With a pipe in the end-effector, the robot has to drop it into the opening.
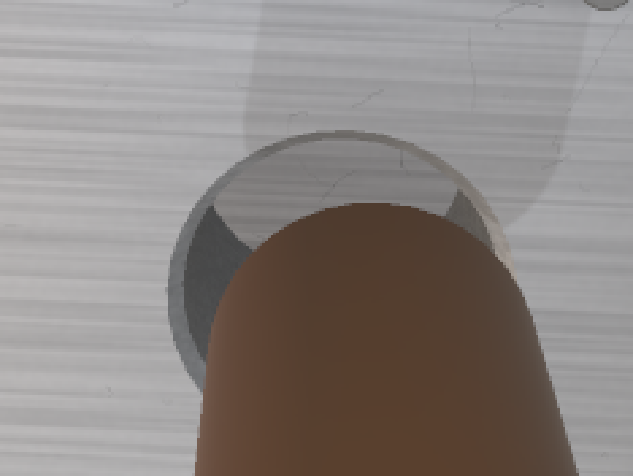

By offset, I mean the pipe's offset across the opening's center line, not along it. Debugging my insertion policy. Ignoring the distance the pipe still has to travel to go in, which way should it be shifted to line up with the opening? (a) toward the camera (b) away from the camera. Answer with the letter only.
a

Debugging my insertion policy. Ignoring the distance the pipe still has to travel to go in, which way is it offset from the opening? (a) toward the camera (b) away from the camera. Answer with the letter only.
b

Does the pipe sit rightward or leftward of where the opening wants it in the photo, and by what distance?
Rightward, 1.8 mm

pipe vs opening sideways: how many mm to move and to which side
1.8 mm, left

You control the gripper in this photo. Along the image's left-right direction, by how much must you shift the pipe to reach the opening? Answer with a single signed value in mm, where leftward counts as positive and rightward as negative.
+1.8 mm

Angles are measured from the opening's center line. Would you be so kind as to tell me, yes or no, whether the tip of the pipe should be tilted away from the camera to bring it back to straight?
No

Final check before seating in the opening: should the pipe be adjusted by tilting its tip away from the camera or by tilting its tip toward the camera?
It should be adjusted by tilting its tip 4° toward the camera.

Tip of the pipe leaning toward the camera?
No
